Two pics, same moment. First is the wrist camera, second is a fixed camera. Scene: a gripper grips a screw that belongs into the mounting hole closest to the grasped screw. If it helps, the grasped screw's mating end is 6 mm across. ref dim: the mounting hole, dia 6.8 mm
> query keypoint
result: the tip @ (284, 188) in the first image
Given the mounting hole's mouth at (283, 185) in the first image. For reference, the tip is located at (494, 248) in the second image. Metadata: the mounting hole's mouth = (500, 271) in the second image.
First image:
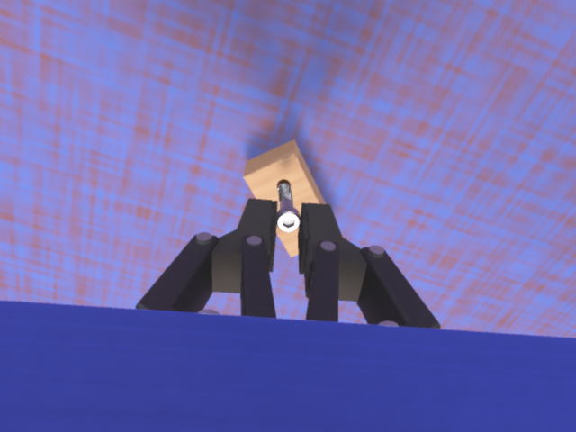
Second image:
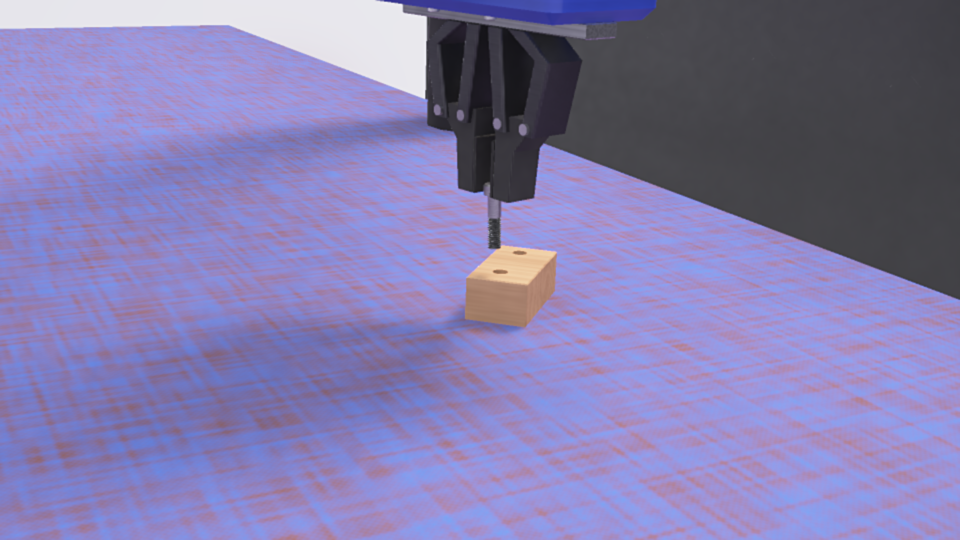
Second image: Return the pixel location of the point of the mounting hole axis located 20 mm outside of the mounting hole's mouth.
(502, 227)
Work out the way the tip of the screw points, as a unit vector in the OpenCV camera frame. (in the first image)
[-0.07, -0.52, 0.85]
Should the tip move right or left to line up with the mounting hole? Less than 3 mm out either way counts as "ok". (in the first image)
ok
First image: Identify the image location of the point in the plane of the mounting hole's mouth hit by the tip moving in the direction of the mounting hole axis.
(284, 178)
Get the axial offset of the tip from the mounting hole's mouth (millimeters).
11.3
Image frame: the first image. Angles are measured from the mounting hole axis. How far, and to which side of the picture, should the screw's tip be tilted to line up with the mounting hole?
4° to the right
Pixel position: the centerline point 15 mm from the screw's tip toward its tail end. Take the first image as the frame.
(286, 205)
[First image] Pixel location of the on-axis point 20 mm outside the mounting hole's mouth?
(283, 206)
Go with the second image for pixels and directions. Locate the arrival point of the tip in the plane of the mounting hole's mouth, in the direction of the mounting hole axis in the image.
(493, 273)
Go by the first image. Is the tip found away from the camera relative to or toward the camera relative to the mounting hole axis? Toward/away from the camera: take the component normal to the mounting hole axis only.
toward
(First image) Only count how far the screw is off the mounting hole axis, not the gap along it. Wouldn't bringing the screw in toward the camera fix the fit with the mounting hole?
No
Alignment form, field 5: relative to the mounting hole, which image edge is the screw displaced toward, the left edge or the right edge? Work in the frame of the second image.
Left edge
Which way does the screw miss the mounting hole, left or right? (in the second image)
left
